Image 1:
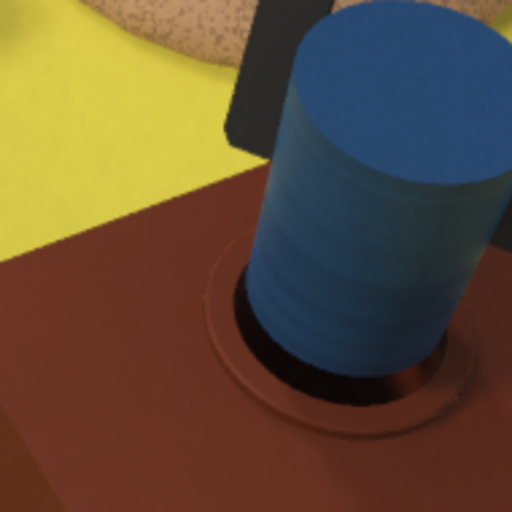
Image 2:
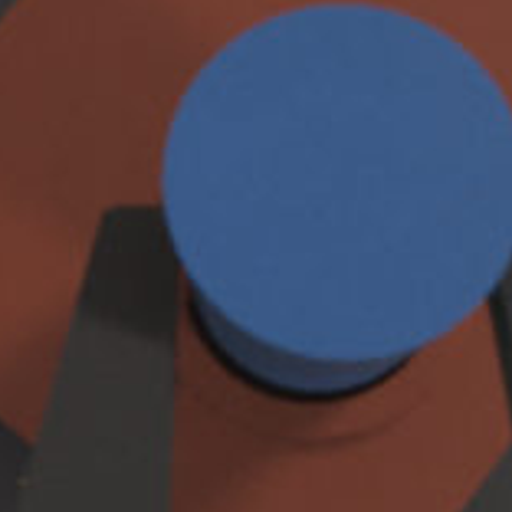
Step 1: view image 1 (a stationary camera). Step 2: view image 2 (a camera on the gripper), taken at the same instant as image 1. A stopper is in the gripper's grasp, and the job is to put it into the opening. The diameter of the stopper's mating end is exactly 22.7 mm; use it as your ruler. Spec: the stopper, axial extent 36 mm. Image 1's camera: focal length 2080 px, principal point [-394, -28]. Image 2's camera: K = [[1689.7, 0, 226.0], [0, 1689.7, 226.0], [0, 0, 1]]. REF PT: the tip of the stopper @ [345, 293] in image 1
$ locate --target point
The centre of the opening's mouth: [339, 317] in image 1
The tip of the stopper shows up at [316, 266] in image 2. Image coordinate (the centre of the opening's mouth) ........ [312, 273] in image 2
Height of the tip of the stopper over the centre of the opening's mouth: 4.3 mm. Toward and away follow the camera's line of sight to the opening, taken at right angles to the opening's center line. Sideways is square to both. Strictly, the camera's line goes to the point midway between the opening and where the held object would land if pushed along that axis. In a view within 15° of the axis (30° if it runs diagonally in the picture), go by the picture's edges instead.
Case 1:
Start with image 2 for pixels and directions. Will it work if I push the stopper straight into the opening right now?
Yes. It's lined up and straight, so push it straight in.
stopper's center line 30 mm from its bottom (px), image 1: [406, 123]
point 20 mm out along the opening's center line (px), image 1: [377, 210]
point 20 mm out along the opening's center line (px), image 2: [324, 231]
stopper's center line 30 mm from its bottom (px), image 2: [339, 195]
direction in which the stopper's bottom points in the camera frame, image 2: [0.00, 0.19, 0.98]
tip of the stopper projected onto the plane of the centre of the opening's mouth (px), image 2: [314, 274]
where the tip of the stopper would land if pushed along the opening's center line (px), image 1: [337, 315]
